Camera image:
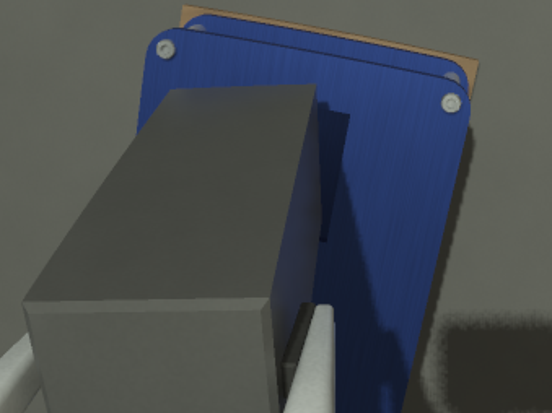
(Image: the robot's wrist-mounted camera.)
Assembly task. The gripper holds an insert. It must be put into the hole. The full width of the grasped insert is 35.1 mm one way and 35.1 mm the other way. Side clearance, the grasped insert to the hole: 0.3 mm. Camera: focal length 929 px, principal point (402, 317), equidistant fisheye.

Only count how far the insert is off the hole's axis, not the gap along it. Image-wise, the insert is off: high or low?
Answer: High
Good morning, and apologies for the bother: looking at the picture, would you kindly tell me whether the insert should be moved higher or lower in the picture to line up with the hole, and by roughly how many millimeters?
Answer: Lower, by 7.1 mm
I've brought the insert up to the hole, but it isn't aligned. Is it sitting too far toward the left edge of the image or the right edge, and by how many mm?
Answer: The left edge, 3.0 mm
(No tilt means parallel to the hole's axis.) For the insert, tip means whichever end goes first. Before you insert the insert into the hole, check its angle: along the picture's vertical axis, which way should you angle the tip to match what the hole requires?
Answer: Down
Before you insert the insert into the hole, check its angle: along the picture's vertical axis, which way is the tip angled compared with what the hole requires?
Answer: Up
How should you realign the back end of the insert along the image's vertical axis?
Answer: Tilt it up
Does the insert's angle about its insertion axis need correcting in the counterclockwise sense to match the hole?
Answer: No.
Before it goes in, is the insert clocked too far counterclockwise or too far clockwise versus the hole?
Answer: counterclockwise
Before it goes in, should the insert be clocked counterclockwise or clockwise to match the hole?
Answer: clockwise
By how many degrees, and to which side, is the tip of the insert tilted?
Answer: 4° to the left
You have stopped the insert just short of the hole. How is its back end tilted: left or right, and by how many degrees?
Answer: Right, 4°
